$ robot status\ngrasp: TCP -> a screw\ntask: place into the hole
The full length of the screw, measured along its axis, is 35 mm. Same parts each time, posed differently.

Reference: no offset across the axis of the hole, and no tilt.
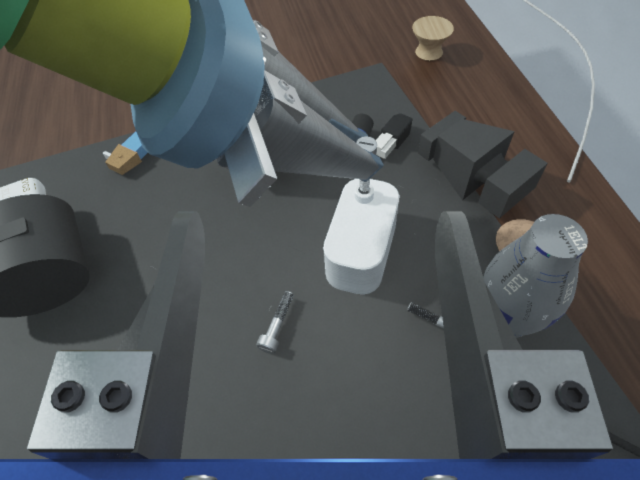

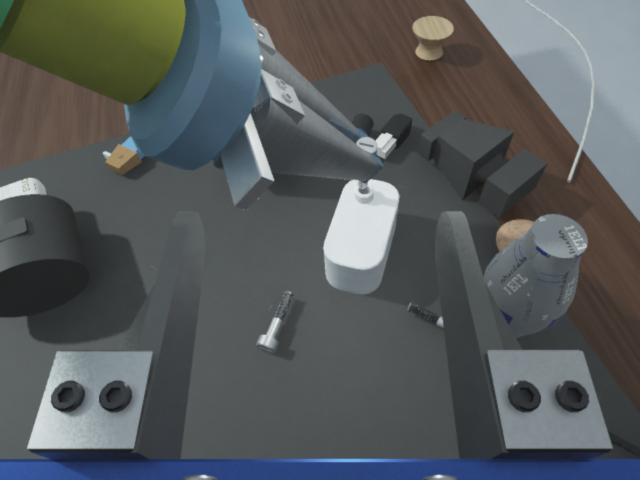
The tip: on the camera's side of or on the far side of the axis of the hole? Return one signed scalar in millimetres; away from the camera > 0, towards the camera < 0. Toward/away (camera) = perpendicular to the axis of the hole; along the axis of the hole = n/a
-0.7
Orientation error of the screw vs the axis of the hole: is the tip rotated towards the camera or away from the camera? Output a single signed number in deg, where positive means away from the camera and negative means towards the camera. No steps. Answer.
6
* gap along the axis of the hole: 5.2 mm

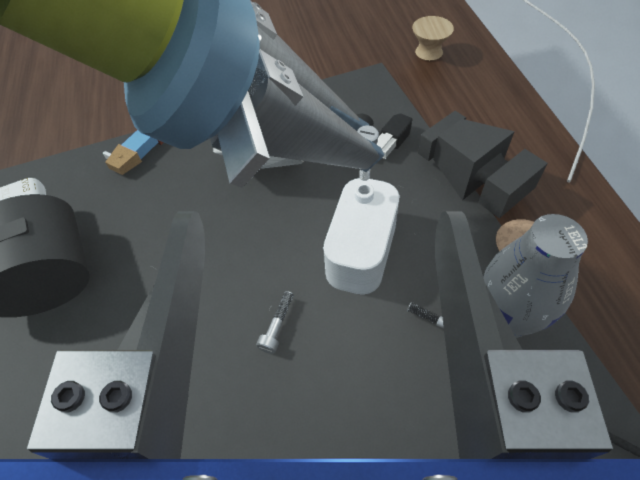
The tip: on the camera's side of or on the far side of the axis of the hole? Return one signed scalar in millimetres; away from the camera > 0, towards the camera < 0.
1.8
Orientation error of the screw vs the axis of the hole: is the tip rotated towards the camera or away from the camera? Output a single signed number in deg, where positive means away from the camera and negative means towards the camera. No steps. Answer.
2
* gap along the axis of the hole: 8.8 mm

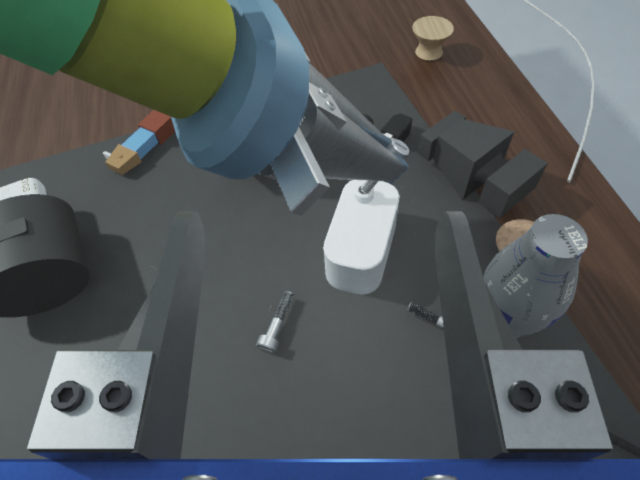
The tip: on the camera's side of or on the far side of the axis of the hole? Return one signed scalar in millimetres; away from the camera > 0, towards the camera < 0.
-1.8
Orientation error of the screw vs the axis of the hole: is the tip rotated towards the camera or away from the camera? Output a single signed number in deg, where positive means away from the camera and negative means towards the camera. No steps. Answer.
-12
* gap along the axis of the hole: 1.6 mm

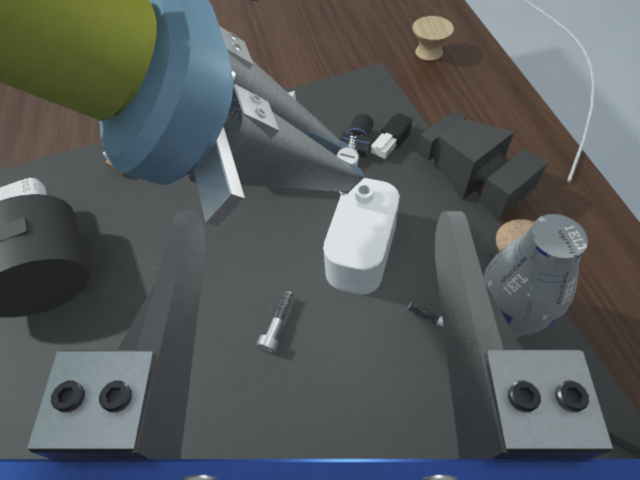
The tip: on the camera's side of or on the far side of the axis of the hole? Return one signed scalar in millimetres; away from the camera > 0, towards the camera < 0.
-3.5
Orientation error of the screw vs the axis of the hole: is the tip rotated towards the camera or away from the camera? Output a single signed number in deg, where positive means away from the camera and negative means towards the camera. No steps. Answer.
9
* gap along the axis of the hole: 2.3 mm

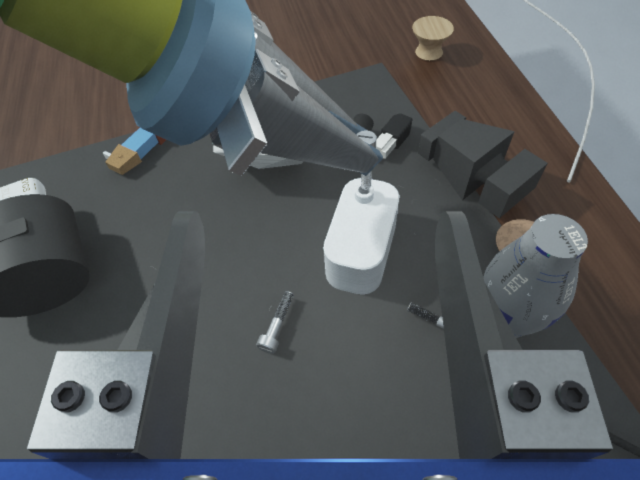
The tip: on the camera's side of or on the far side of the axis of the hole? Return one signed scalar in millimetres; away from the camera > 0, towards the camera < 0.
-0.9
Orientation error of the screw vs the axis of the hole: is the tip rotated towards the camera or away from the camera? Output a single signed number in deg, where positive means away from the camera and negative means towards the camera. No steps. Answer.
-5
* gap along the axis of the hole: 4.5 mm

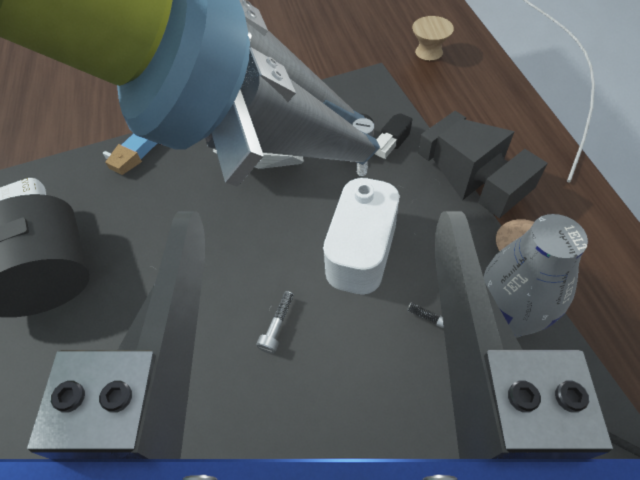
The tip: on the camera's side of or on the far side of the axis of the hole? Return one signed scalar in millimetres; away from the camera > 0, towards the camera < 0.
3.9
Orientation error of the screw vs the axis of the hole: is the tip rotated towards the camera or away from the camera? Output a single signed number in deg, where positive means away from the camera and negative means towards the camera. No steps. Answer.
0
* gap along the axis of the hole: 10.8 mm

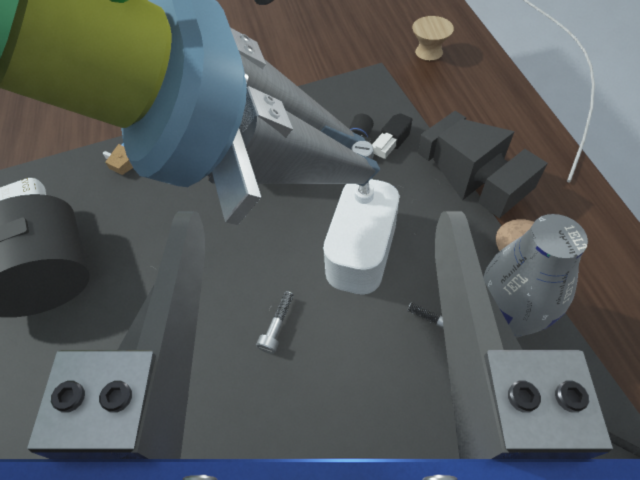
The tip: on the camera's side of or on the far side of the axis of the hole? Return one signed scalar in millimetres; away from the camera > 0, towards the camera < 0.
-1.7
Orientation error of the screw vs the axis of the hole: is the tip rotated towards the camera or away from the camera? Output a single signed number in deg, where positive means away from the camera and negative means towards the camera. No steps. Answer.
2
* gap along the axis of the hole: 1.2 mm
